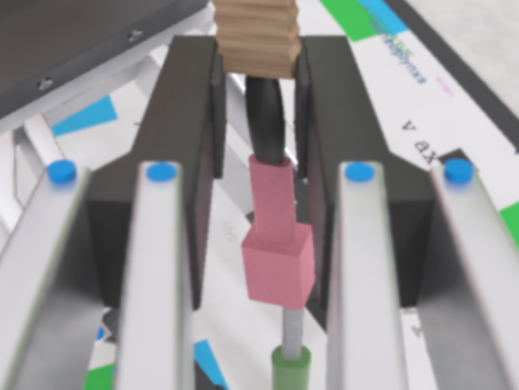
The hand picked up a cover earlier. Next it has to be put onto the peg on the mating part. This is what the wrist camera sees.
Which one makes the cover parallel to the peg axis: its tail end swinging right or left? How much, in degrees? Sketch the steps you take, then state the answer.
Leading end at (281, 289)
50 mm back along its center line: (267, 137)
If it were straight, that would be at (282, 173)
The difference has a component of 16.7 px left
At about 4.63 px/mm, that's 16.7 / 4.63 = 3.6 mm
Its tail end leans asin(3.6 / 50) = 4° that way, so its leading end points right
=> right, 4°
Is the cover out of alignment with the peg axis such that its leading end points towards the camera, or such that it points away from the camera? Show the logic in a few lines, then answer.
Leading end at (281, 289)
50 mm back along its center line: (267, 137)
If it were straight, that would be at (282, 173)
The difference has a component of 39.5 px away from the camera
At about 3.51 px/mm, that's 39.5 / 3.51 = 11.3 mm
Its tail end leans asin(11.3 / 50) = 13° that way, so its leading end points towards the camera
=> towards
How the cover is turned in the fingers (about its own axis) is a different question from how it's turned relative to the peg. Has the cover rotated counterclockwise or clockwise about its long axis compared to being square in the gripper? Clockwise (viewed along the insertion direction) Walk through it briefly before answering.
Across its leading end, its midline runs from (255, 284) to (309, 295)
Square in the fingers, that would run from (253, 291) to (310, 287)
So it's rolled about 20° clockwise
=> clockwise
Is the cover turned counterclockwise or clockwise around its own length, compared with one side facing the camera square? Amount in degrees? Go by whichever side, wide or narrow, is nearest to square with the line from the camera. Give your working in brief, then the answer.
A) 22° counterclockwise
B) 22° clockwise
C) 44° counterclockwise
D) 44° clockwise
Across its leading end, its midline runs from (255, 284) to (309, 295)
Square to the camera, that would run from (253, 292) to (310, 286)
So it's rolled about 22° clockwise
=> B
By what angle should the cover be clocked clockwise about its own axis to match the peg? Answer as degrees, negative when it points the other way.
-16
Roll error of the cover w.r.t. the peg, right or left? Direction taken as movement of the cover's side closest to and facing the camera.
left
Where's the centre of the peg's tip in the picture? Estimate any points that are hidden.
(293, 307)
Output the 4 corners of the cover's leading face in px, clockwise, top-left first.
(262, 269), (315, 279), (302, 311), (247, 299)
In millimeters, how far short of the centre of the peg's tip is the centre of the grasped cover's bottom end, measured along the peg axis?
10.6 mm
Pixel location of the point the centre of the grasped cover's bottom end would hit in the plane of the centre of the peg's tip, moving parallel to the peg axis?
(281, 308)
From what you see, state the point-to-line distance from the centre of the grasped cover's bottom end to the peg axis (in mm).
3.2 mm
